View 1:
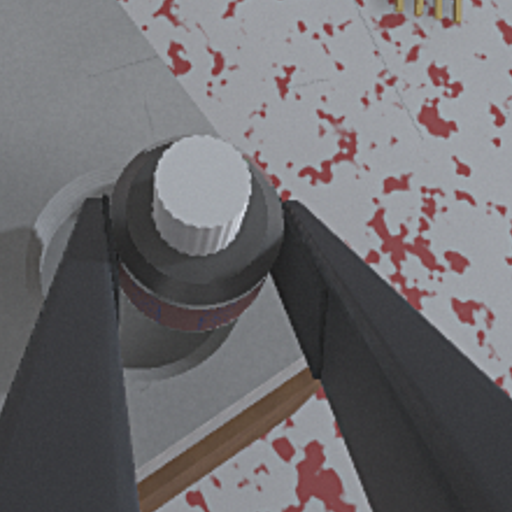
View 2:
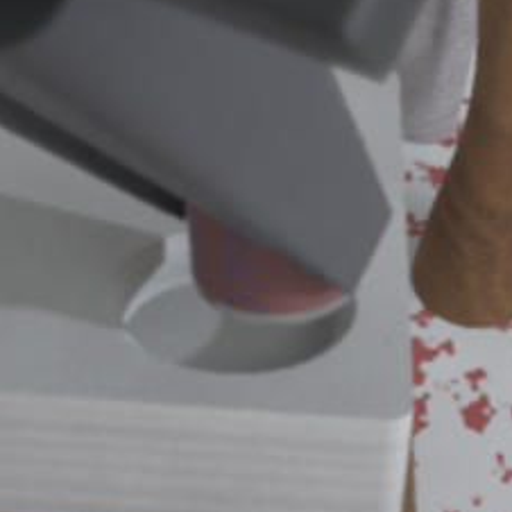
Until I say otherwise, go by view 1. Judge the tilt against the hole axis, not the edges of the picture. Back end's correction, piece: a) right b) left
a

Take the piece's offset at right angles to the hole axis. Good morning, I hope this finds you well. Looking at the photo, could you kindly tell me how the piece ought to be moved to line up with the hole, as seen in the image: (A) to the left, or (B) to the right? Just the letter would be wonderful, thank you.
A

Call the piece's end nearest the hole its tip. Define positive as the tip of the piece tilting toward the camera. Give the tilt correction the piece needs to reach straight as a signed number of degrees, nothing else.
5

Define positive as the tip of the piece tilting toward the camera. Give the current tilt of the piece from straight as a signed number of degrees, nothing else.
-5
